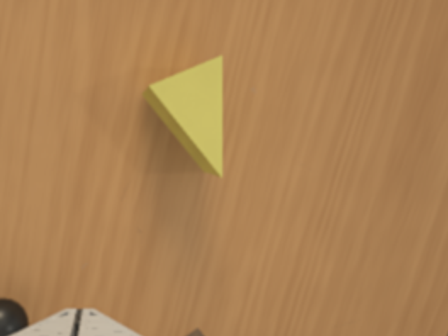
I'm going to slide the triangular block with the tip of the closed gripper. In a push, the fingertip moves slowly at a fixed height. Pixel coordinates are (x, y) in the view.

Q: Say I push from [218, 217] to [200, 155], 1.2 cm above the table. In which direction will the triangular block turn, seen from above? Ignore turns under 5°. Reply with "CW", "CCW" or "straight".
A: straight

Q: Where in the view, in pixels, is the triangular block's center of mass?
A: [189, 110]

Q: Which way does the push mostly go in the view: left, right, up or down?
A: up
